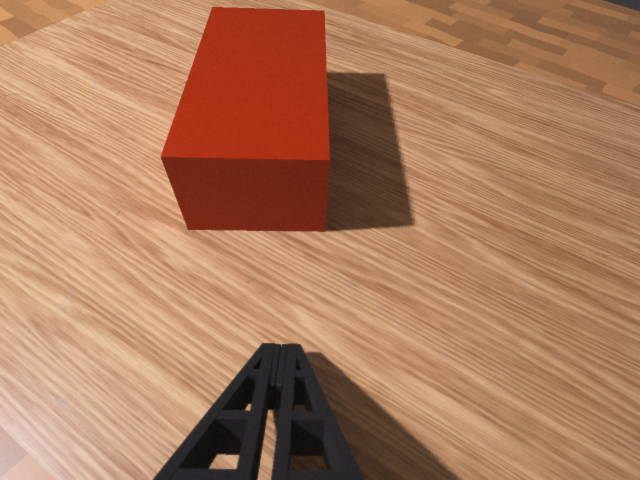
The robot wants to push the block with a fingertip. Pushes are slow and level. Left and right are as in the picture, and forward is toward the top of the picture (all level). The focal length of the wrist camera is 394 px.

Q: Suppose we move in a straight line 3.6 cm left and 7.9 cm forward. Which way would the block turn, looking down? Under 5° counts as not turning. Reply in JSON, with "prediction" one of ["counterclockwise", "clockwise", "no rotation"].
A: {"prediction": "clockwise"}
